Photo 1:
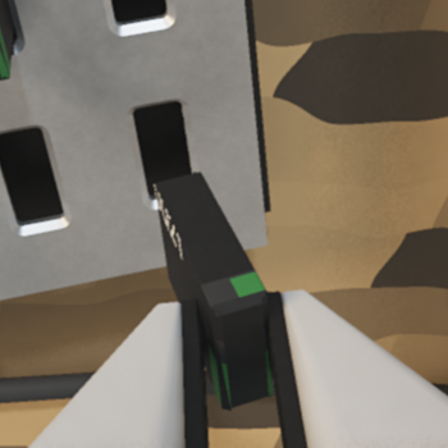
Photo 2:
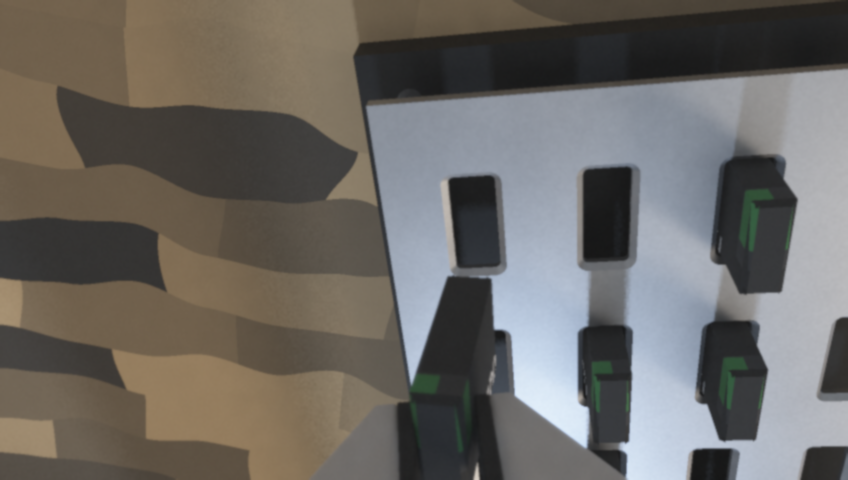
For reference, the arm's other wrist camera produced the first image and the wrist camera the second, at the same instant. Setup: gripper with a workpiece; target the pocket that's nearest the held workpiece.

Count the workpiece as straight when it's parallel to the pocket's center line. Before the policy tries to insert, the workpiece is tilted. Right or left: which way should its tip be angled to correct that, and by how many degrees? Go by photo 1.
Right, 7.6 degrees
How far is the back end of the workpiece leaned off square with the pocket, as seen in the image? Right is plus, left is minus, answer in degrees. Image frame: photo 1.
7.6°
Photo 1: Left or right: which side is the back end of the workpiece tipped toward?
Right
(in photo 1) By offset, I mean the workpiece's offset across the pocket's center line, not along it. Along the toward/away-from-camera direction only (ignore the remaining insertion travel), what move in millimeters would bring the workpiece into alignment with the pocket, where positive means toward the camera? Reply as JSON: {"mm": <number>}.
{"mm": -3.4}
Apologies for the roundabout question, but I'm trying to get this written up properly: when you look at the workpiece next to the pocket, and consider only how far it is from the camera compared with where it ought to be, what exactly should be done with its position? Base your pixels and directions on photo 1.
Move it farther from the camera
